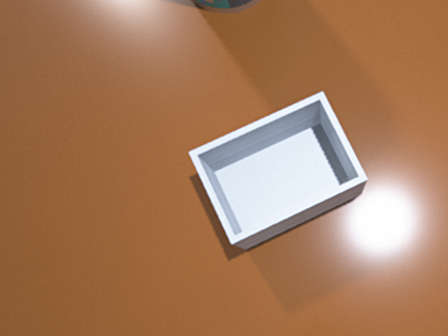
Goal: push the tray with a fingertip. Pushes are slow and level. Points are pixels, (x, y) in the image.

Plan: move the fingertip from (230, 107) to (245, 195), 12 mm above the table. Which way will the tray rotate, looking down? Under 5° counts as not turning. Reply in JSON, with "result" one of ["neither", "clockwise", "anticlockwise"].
{"result": "anticlockwise"}
